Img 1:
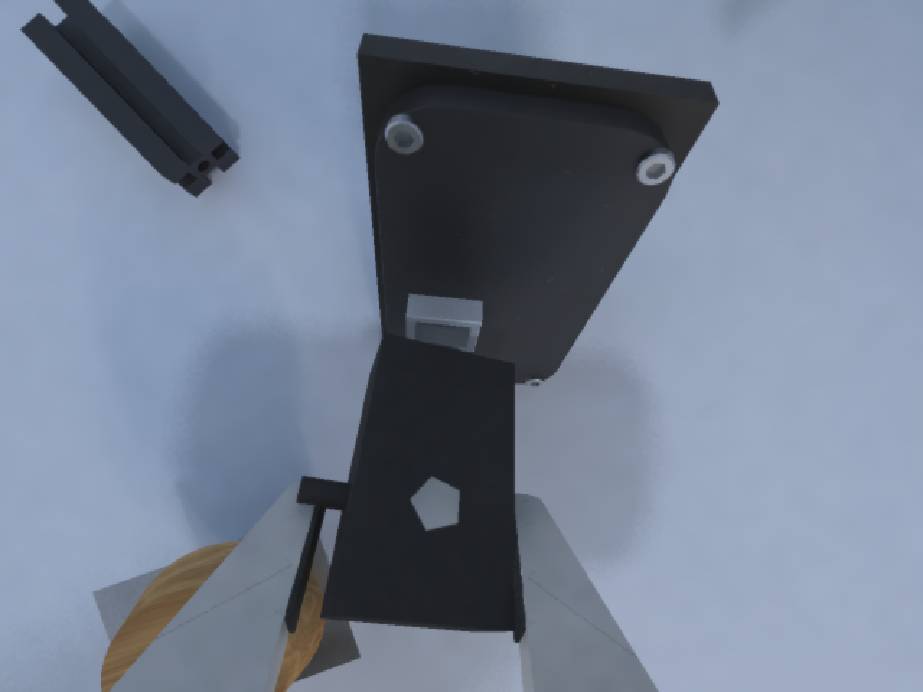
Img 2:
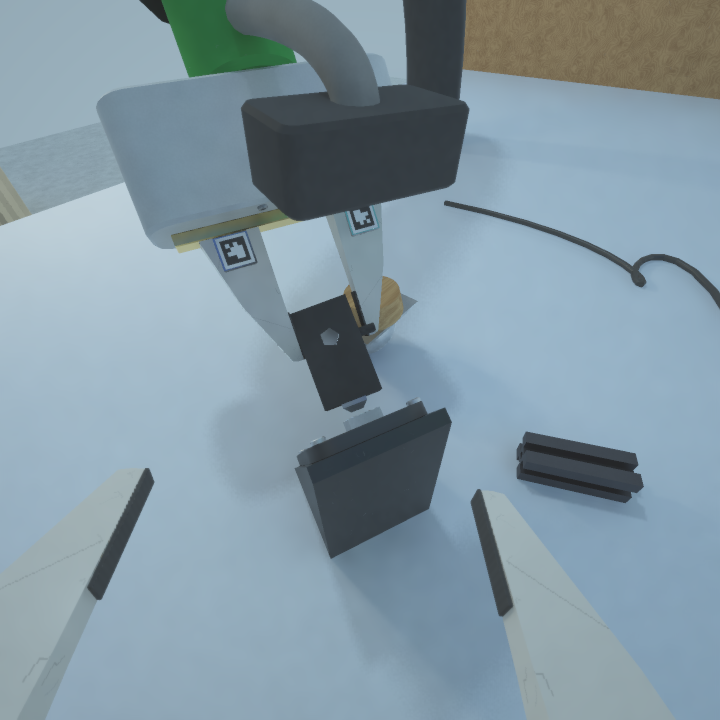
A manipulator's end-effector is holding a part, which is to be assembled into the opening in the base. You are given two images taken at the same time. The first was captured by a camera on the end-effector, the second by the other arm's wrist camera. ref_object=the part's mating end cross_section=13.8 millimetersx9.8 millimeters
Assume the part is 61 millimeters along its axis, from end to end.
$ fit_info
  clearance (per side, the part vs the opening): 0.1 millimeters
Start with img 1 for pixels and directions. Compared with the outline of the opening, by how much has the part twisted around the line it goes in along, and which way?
Clockwise, 12.6°.

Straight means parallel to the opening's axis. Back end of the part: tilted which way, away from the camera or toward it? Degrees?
Toward the camera, 3.1°

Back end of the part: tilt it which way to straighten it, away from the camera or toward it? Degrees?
Away from the camera, 3.1°

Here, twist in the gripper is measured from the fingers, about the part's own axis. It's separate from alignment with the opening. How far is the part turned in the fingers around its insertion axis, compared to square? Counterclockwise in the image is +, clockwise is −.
-12.7°

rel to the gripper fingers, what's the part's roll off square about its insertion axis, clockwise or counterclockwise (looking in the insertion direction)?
clockwise

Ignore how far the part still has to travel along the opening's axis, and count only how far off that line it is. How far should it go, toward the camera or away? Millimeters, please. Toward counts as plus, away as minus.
+2.4 mm
